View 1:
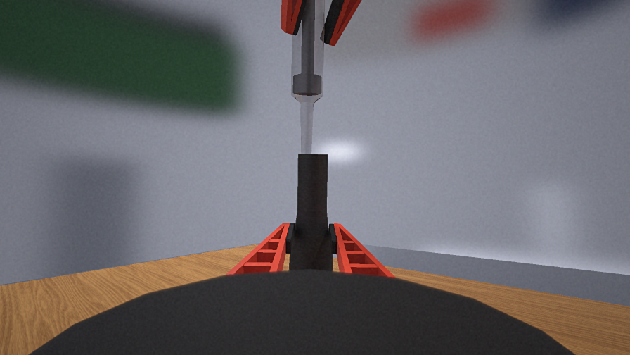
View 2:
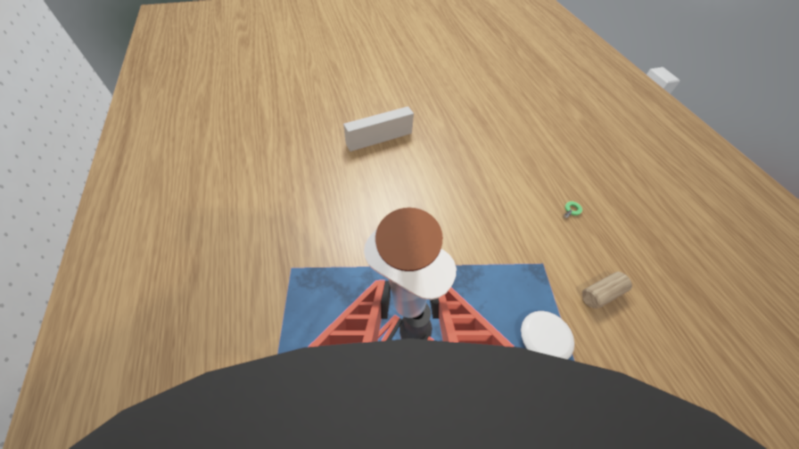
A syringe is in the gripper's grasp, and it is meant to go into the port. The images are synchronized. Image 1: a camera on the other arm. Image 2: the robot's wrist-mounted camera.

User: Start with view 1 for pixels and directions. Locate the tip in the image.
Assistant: (306, 153)
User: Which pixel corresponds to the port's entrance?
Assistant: (313, 154)
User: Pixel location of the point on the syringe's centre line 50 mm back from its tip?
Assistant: (308, 26)
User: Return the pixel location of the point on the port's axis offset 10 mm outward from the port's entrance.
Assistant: (313, 129)
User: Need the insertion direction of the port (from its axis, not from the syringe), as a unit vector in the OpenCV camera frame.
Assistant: [-0.02, 0.99, 0.10]
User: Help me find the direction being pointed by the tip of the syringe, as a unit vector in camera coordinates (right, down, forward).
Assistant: [-0.02, 0.99, 0.10]
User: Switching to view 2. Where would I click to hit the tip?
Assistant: (410, 312)
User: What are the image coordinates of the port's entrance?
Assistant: (417, 313)
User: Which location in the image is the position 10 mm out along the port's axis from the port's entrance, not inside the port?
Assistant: (417, 308)
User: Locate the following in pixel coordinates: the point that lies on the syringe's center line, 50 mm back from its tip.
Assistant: (409, 282)
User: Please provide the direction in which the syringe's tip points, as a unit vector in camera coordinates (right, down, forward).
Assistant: [0.03, 0.43, 0.90]
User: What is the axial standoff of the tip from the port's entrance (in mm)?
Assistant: 0 mm
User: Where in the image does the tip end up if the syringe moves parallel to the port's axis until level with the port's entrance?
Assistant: (410, 312)
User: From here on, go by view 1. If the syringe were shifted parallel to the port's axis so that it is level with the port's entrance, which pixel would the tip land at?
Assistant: (306, 154)
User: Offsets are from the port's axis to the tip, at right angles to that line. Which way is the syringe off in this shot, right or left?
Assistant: It's off to the left.
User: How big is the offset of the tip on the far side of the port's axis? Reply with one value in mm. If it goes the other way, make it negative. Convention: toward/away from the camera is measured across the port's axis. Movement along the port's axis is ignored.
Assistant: -2
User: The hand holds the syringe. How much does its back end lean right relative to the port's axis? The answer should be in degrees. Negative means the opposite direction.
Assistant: 0
